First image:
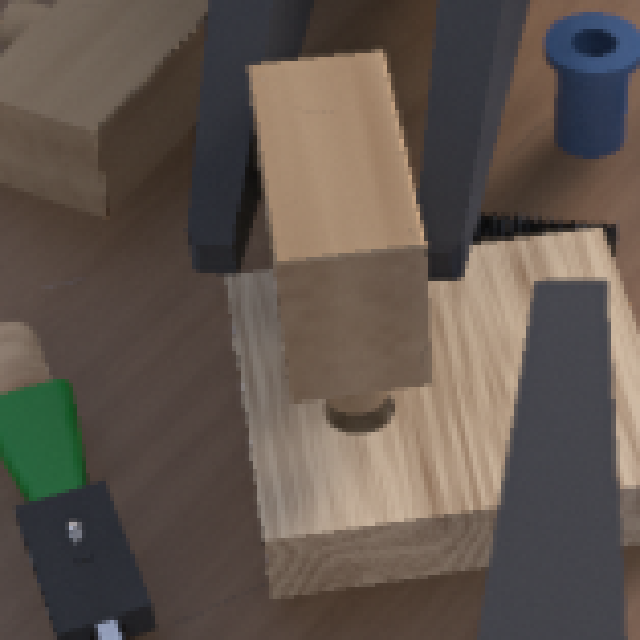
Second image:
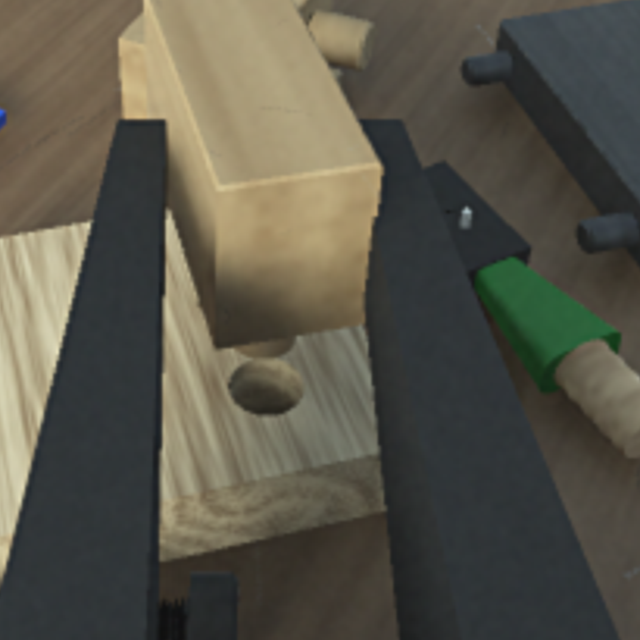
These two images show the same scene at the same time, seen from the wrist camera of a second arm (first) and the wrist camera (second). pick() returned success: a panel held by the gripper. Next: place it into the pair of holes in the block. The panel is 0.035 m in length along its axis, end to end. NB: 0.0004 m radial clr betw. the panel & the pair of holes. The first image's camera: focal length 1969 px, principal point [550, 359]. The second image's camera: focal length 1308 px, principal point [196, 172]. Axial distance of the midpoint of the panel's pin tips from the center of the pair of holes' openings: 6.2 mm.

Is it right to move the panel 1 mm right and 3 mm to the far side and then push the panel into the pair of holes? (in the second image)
Not yet. That move goes the wrong way. Shift the panel 1 mm right and 3 mm to the near side. Then push it straight in.
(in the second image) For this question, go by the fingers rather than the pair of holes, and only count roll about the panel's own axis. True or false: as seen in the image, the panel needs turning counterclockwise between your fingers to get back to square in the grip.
False
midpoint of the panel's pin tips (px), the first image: [350, 350]
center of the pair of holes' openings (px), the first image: [351, 366]
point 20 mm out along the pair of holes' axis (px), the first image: [344, 261]
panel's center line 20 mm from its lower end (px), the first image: [340, 242]
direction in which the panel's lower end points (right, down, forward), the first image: [-0.01, 0.69, 0.72]
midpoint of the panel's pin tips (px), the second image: [245, 292]
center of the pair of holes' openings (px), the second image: [249, 341]
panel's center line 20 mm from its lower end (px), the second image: [249, 175]
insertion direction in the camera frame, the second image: [0.02, 0.77, 0.64]
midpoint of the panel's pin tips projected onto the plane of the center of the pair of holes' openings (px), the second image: [245, 325]
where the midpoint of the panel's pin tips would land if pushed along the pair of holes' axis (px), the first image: [352, 381]
